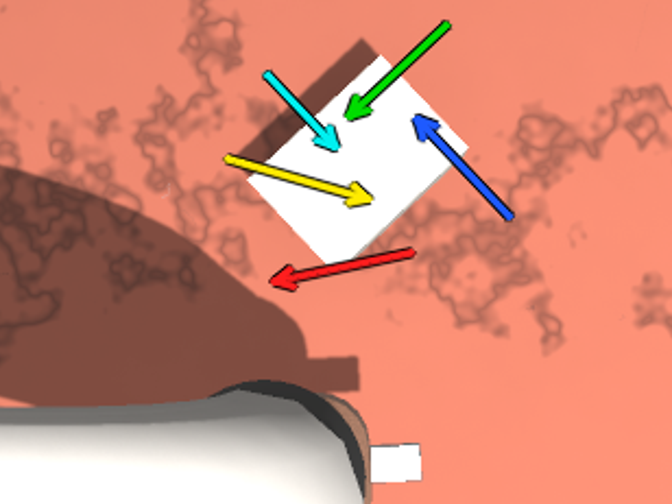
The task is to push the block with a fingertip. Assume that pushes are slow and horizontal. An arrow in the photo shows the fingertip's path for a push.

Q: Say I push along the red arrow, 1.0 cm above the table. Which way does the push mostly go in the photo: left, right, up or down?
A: left

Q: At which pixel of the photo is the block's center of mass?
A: (359, 167)

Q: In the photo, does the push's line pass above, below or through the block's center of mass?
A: Below it

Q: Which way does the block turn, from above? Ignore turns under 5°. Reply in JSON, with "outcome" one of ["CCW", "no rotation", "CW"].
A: {"outcome": "CW"}
